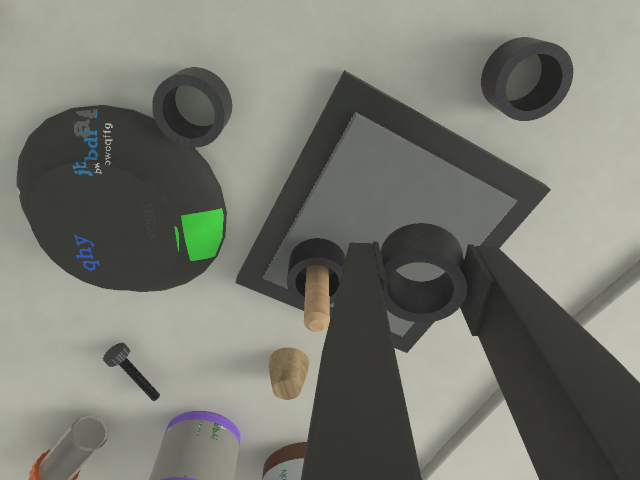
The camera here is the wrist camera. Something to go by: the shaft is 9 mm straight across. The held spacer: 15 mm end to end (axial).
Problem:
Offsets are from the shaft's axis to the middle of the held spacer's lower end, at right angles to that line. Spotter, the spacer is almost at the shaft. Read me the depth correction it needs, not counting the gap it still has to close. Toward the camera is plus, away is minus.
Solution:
-25.2 mm
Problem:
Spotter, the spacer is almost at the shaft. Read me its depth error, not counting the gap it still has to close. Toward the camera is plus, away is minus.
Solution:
+25.2 mm
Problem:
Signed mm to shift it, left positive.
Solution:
34.9 mm
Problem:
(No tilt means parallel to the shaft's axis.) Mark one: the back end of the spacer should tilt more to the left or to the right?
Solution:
right
